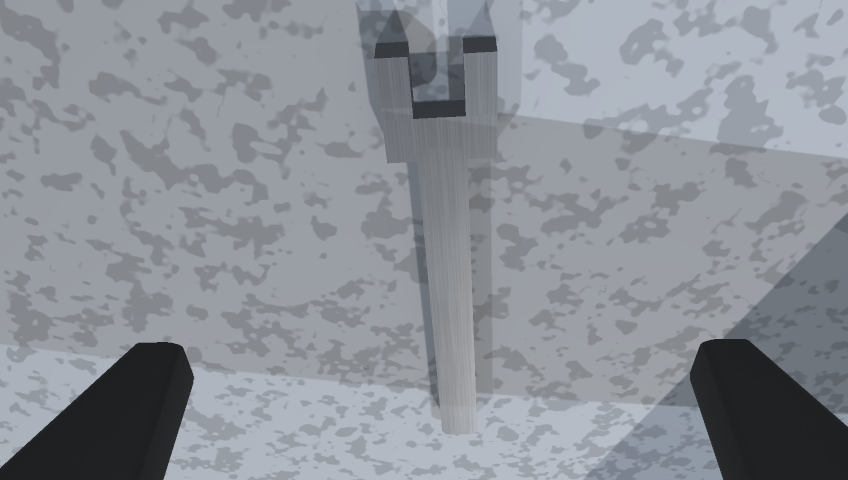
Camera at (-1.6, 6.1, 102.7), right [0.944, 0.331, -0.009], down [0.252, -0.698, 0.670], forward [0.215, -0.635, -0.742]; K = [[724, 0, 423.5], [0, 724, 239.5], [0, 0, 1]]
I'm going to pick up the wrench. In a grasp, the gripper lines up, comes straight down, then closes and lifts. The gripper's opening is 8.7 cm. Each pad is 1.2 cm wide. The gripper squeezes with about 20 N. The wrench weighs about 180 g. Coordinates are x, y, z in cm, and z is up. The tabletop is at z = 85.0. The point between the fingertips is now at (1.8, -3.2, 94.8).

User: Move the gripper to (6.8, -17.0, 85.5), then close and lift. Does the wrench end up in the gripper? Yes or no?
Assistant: Yes
